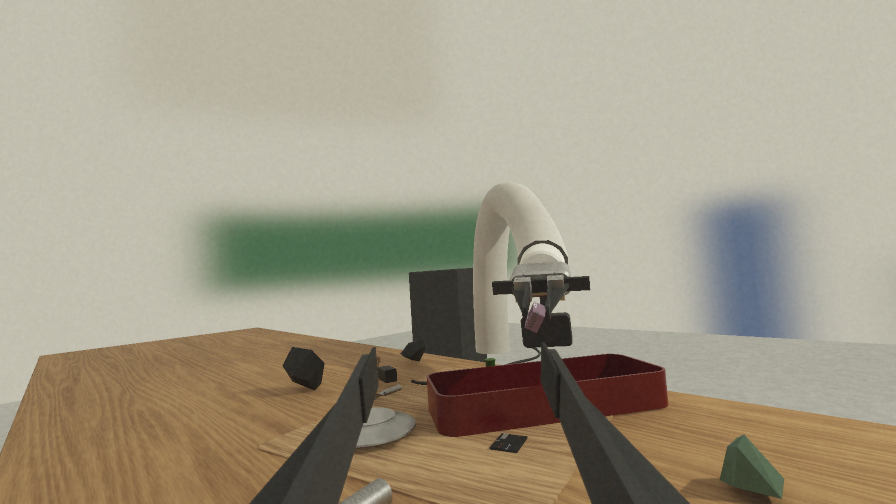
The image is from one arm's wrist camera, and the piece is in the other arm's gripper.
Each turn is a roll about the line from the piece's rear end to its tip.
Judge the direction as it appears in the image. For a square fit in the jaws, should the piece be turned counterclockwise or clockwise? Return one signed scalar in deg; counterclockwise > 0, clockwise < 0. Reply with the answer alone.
29
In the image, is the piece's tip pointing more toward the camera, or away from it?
Toward
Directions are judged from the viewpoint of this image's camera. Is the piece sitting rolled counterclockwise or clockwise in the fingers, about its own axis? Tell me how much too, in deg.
Clockwise, 29°
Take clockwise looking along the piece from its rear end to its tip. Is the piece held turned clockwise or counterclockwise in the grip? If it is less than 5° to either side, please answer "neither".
Counterclockwise
